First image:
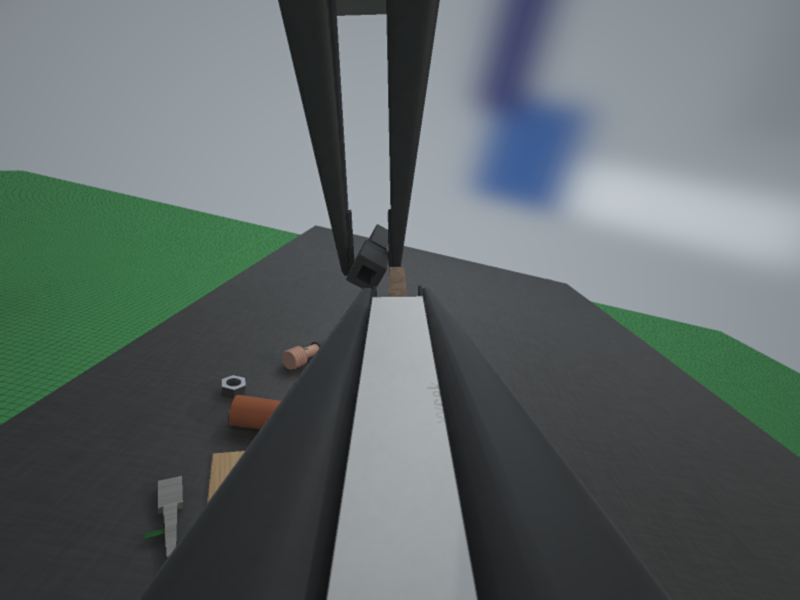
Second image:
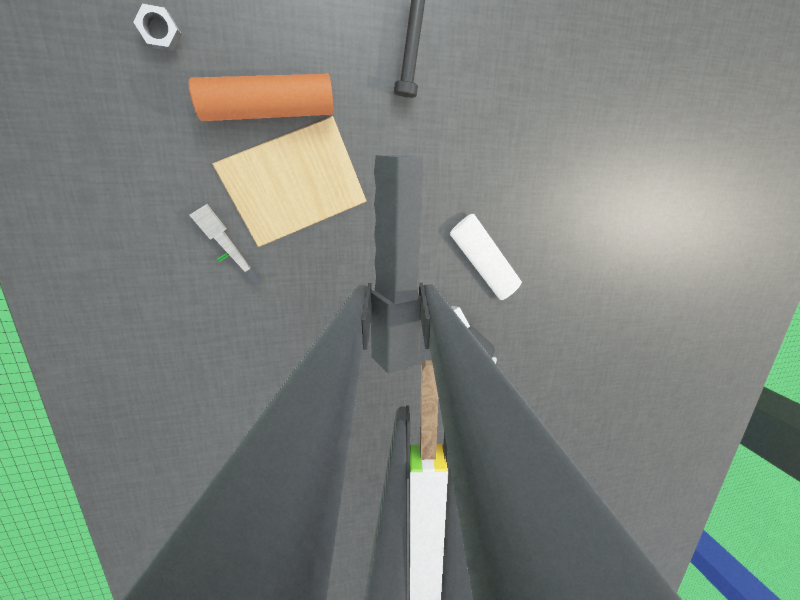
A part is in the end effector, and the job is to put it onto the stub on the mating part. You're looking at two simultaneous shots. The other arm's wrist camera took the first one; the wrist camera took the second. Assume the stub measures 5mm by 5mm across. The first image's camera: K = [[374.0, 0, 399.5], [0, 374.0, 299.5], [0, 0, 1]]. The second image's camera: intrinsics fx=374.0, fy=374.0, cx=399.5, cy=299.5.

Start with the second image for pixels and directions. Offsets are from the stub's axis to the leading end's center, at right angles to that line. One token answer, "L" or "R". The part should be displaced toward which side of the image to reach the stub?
R
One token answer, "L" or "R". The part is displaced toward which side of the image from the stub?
L
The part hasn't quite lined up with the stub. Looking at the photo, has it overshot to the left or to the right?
It has overshot to the left.
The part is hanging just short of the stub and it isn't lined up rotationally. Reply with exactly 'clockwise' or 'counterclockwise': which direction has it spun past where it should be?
counterclockwise
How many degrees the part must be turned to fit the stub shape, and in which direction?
30° clockwise
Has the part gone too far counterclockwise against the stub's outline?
Yes
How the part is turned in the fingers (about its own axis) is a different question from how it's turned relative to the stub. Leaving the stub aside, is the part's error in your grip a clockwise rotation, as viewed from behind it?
No
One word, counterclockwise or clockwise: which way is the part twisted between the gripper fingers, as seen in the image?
counterclockwise
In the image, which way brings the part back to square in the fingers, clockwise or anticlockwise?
clockwise
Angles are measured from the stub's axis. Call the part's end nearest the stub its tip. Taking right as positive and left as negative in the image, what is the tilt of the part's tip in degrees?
-2°
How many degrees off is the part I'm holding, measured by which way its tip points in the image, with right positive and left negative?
-2°
